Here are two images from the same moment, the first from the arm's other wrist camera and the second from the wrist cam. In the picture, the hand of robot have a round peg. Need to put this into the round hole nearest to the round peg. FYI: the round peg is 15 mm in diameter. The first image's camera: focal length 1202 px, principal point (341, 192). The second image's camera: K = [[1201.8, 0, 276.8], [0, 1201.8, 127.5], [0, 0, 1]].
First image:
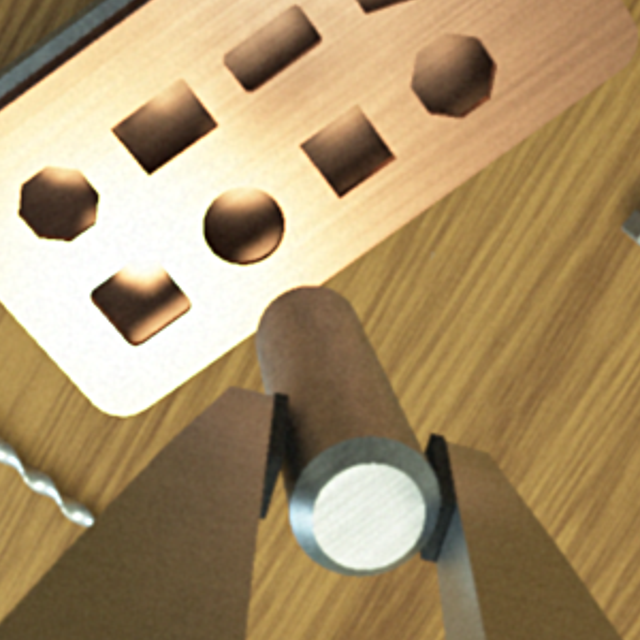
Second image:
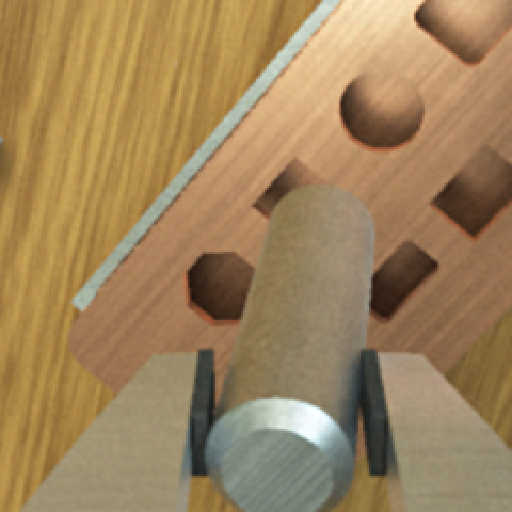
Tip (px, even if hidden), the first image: (306, 331)
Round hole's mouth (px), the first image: (243, 226)
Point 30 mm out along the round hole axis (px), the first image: (256, 289)
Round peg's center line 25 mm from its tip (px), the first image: (328, 397)
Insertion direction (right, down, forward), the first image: [-0.14, -0.30, 0.94]
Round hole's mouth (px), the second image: (381, 111)
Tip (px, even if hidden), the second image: (322, 227)
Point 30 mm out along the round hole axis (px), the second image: (368, 160)
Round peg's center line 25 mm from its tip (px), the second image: (306, 316)
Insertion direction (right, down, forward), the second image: [0.15, -0.27, 0.95]
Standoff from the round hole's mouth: 51 mm
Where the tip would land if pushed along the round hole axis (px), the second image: (353, 129)
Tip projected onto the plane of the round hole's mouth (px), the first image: (274, 214)

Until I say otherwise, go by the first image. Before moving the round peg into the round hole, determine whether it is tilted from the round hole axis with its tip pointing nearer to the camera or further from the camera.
Further

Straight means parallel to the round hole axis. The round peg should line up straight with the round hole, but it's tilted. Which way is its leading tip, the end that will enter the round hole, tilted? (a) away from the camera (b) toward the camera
a

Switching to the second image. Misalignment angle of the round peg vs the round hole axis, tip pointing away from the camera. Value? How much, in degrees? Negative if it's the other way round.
-4.7

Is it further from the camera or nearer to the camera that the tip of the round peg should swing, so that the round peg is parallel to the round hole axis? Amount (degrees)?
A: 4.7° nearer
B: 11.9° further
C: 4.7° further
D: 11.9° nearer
C
